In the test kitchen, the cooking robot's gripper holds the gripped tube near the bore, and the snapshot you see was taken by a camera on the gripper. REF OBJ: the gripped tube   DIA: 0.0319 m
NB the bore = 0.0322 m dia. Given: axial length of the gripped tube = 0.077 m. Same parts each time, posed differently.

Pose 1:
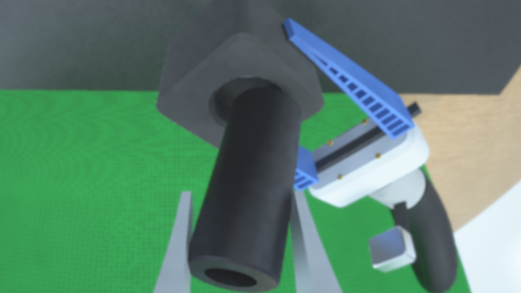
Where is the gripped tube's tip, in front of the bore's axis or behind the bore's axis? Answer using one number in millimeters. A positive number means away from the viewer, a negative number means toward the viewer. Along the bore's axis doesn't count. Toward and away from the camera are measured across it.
1.2
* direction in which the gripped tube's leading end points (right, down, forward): [0.23, -0.65, 0.73]

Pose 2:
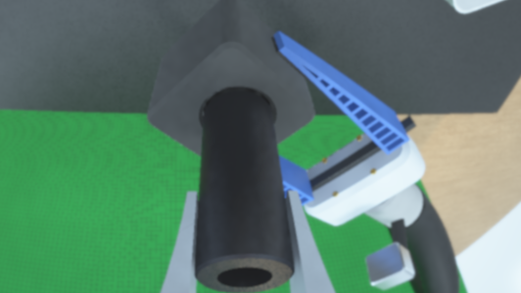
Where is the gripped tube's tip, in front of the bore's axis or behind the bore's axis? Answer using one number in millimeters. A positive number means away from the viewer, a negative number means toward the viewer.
0.0
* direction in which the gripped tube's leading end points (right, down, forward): [0.00, -0.60, 0.80]

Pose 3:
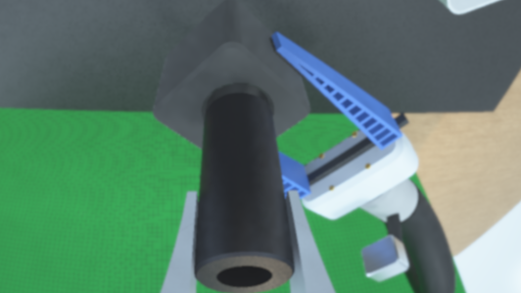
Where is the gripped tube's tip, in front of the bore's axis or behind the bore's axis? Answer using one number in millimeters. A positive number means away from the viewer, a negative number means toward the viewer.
-4.5
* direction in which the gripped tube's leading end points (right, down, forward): [0.01, -0.58, 0.81]

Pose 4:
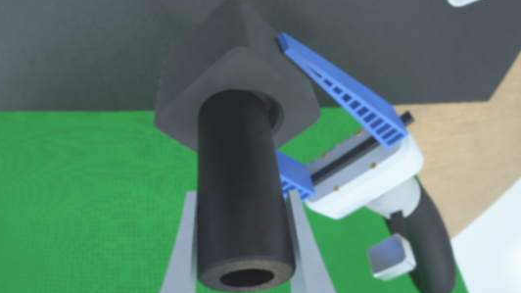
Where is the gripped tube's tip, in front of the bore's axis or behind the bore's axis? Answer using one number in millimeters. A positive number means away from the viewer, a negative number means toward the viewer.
-3.4
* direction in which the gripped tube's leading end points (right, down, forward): [-0.04, -0.62, 0.78]

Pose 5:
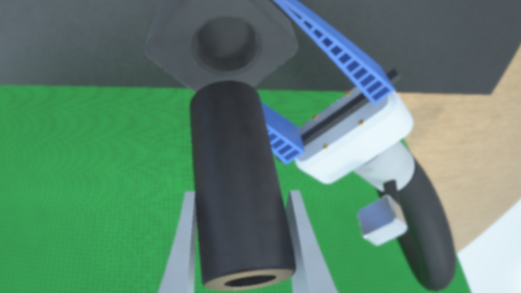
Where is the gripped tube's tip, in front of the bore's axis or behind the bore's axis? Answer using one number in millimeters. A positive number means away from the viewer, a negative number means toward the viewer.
10.1
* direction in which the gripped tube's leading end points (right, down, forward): [-0.11, -0.73, 0.67]

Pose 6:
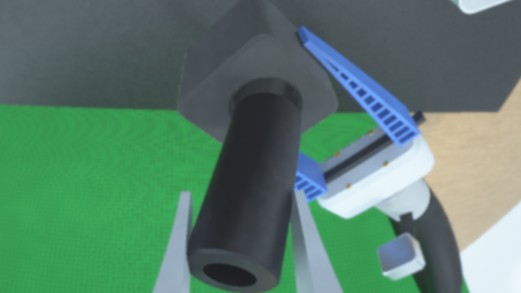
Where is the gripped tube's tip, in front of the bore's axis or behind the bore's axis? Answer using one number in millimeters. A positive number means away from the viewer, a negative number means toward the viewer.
-0.1
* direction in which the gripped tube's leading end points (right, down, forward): [0.24, -0.58, 0.78]

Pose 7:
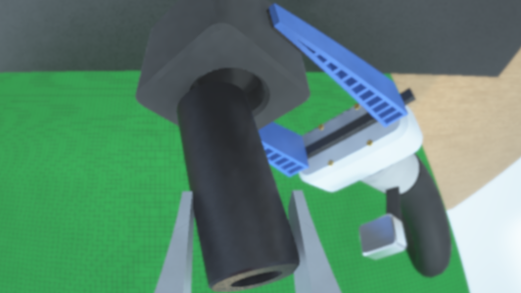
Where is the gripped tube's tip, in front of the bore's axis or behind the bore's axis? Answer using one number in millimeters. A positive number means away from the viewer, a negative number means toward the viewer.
3.0
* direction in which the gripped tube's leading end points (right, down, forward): [-0.21, -0.71, 0.67]
